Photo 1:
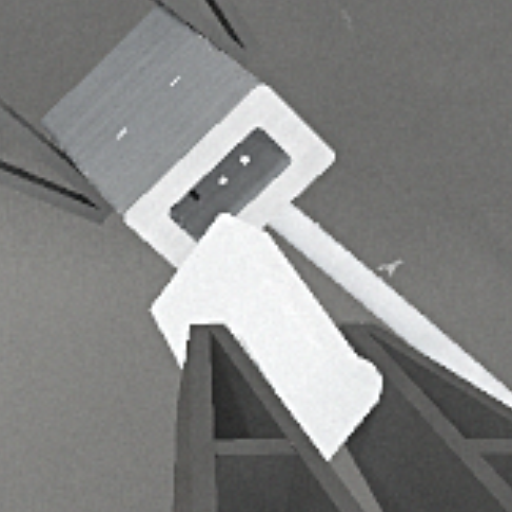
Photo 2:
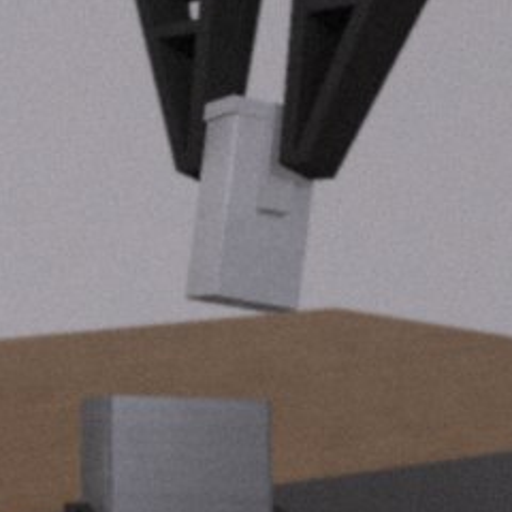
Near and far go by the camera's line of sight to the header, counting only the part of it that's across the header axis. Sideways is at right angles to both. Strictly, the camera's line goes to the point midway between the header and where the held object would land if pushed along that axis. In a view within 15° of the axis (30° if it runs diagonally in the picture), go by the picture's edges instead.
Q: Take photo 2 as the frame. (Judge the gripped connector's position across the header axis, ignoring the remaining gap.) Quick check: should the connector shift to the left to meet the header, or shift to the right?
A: It should shift to the left.

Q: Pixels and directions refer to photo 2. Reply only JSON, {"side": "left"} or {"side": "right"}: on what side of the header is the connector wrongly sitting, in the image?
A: {"side": "right"}

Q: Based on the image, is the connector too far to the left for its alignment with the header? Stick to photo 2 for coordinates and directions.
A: No

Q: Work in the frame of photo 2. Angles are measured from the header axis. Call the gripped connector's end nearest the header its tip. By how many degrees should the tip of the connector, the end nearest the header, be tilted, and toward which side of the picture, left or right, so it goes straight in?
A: 7° to the right

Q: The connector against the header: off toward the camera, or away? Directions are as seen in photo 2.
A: toward the camera
